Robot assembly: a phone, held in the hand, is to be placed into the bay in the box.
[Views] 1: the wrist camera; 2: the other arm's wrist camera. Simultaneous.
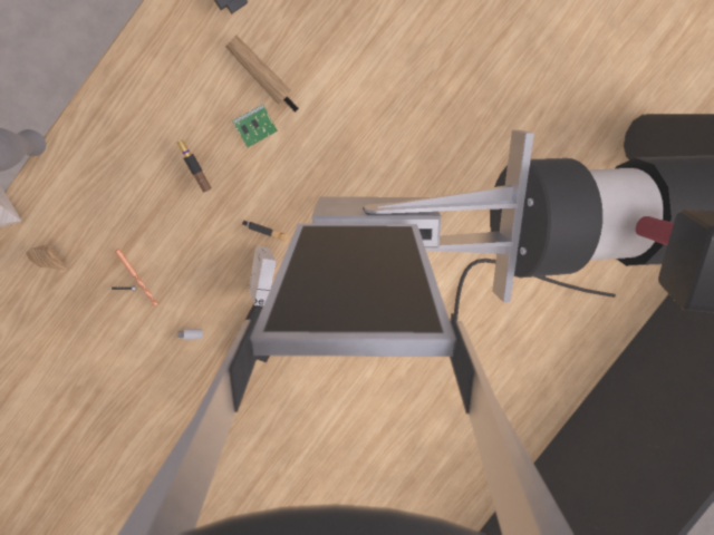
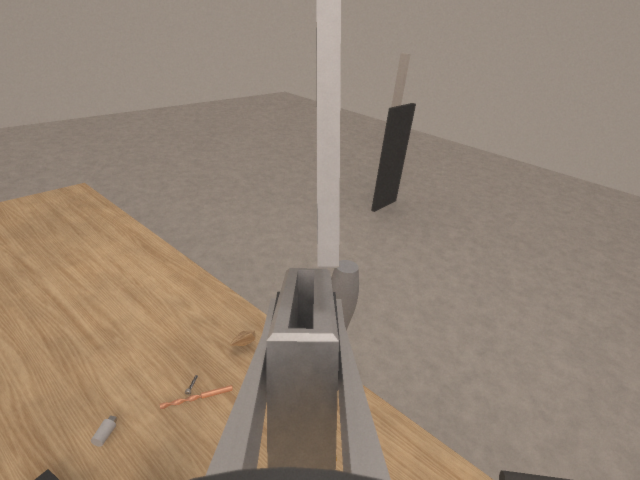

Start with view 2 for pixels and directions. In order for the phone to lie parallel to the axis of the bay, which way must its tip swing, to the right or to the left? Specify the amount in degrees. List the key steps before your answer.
Tip at (325, 246)
50 mm back along its center line: (326, 122)
If it were straight, that would be at (328, 122)
The difference has a component of 2.2 px to the left
At about 2.53 px/mm, that's 2.2 / 2.53 = 0.9 mm
Its tail end leans asin(0.9 / 50) = 1° that way, so its tip points to the right
Answer: Left, 1°
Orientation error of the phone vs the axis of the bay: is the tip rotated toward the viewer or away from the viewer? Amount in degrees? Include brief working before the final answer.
If it were straight, the phone would be seen about 79° from end-on
It's seen about 78° from end-on
Its tail end leans 79 - 78 = 1° toward the viewer, so its tip points away from the viewer
Answer: Away, 1°
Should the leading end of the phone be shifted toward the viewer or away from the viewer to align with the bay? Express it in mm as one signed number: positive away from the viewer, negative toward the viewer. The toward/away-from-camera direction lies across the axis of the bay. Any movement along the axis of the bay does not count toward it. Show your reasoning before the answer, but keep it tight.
View 2: tip at (325, 246), bay at (304, 292)
View 1: tip at (357, 228), bay at (376, 234)
Let g be the gap along the axis, d the offset away from view 2's camera, and s the offset to the right in view 2
s ≈ 8.6 mm
In view 2 it looks 19.2 mm out along the axis: 0.95 g + 0.3 d - 0.01 s = 19.2
In view 1 it looks -11.1 mm across the axis (right is positive): -1.0 d + 0.06 s = -11.1
Solving: g = 16.6 mm, d = 11.6 mm
Answer: -11.6
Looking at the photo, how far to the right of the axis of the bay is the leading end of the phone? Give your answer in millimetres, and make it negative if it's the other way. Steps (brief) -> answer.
Tip at (325, 246), bay at (304, 292)
Gap along the axis ≈ 16.5 mm
Pushed straight in, it lands at (325, 284)
Its miss has a component of 21.0 px to the right
Scale that way ≈ 2.44 px/mm
Offset = 21.0 / 2.44 = 8.6 mm
Answer: 8.6
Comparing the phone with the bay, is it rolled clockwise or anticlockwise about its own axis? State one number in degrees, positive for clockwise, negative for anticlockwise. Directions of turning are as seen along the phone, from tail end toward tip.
0
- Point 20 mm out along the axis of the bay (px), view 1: (376, 244)
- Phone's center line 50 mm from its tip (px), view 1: (356, 260)
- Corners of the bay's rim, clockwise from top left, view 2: (298, 269), (314, 270), (313, 328), (287, 328)
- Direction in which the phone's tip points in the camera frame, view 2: [0.00, 0.98, 0.19]
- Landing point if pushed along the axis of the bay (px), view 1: (357, 221)
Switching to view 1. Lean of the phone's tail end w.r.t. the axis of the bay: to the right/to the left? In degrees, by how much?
0°
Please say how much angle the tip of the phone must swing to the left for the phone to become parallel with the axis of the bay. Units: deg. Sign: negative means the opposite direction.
0
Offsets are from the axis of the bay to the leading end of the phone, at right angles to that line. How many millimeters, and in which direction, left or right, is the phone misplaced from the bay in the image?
11.7 mm, left
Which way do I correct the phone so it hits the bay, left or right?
right
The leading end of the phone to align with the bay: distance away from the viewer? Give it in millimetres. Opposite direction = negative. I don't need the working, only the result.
8.7
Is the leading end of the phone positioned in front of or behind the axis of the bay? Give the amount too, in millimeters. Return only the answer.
In front, 8.7 mm
